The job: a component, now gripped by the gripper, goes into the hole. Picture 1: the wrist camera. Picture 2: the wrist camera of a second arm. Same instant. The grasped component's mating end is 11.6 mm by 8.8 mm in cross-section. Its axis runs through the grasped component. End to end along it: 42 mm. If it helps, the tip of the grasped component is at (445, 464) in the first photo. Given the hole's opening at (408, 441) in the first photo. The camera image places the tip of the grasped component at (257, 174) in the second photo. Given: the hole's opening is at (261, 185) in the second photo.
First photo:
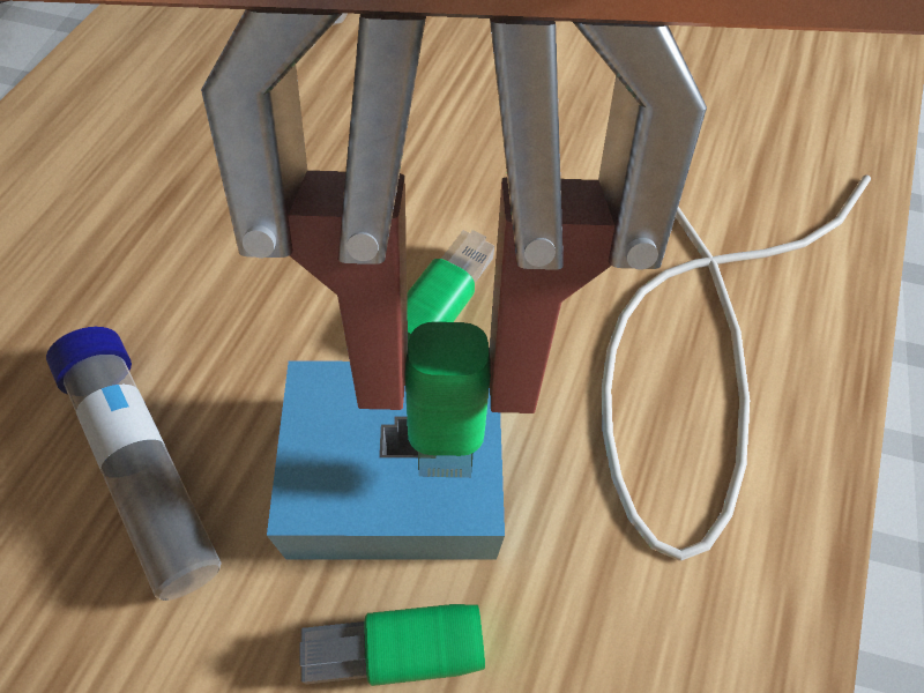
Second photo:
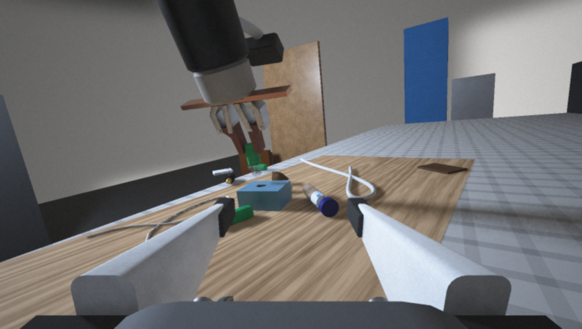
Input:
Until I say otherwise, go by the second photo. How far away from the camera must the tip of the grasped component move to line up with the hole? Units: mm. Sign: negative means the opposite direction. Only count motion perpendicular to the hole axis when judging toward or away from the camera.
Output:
-13.3
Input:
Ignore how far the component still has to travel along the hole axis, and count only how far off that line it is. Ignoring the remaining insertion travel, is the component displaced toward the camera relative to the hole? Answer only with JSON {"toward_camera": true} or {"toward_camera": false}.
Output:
{"toward_camera": false}
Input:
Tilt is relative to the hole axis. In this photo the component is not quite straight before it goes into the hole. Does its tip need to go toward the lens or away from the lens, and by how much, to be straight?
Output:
Toward the lens, 9°
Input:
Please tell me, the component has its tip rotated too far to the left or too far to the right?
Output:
Too far to the right.
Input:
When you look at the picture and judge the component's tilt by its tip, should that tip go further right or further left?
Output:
The tip should go further left.
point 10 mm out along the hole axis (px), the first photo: (406, 425)
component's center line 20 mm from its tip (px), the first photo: (446, 415)
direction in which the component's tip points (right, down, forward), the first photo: [-0.03, 0.62, 0.78]
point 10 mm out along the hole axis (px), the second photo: (260, 178)
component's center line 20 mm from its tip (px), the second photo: (254, 160)
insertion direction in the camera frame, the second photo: [0.10, 0.98, 0.19]
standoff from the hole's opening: 12.2 mm
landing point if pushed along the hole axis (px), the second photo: (258, 183)
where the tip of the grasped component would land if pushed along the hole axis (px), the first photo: (444, 481)
